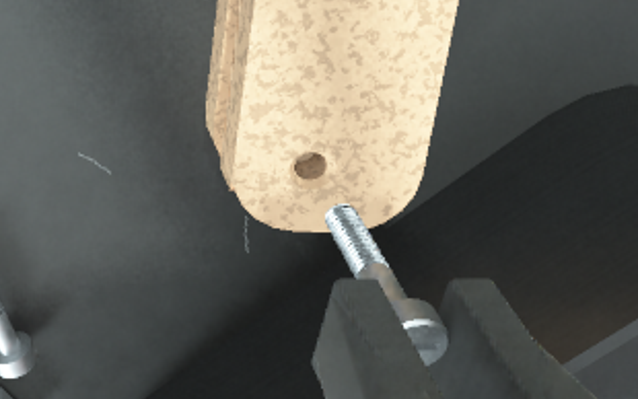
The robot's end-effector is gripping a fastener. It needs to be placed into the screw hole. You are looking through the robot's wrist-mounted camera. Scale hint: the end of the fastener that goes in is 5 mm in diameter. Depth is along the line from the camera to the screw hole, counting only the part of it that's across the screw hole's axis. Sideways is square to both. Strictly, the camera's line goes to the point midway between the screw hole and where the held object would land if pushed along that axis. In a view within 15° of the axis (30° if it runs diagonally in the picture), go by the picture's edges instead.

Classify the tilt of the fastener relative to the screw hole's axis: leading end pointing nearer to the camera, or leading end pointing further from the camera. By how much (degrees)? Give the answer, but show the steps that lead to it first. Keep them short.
If it were straight, the fastener would be seen about 37° from end-on
It's seen about 46° from end-on
Its rear end leans 46 - 37 = 9° further from the camera, so its leading end points nearer to the camera
So: Nearer, 9 degrees
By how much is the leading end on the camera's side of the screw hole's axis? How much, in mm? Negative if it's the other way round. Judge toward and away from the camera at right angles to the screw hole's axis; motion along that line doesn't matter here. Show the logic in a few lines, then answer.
Leading end at (339, 214), screw hole at (312, 169)
Gap along the axis ≈ 13.8 mm
Pushed straight in, it lands at (313, 169)
Its miss has a component of 0.6 px further from the camera
Scale that way ≈ 5.13 px/mm
Offset = 0.6 / 5.13 = 0.1 mm
So: -0.1
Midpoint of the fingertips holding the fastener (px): (398, 321)
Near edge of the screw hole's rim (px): (305, 157)
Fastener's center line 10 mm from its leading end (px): (365, 259)
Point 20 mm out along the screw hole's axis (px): (352, 237)
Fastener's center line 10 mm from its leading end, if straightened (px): (362, 252)
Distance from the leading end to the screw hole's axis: 0.1 mm
